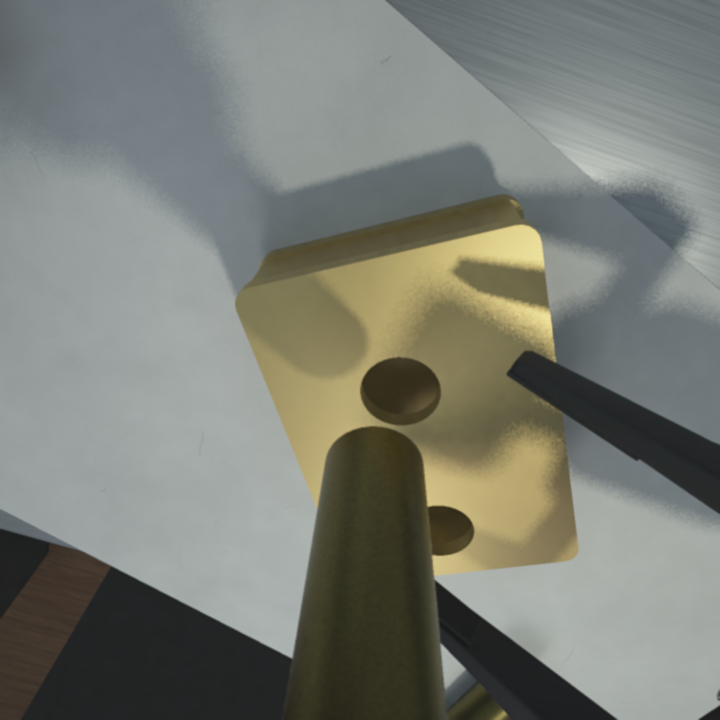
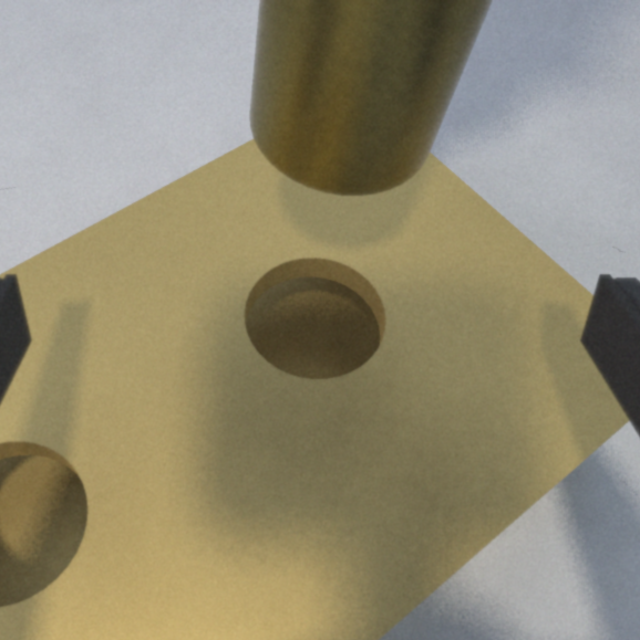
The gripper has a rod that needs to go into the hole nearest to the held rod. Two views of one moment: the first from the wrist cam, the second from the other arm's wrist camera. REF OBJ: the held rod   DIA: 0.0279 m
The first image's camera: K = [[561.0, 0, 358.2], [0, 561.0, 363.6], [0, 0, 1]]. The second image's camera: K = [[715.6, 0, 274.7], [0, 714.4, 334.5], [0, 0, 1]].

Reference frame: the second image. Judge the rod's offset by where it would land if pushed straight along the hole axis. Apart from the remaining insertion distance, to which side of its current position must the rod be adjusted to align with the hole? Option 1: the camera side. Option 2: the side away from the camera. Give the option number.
1

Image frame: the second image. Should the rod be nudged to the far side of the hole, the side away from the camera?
No

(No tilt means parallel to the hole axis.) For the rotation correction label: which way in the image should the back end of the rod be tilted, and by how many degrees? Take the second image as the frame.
Left, 4°
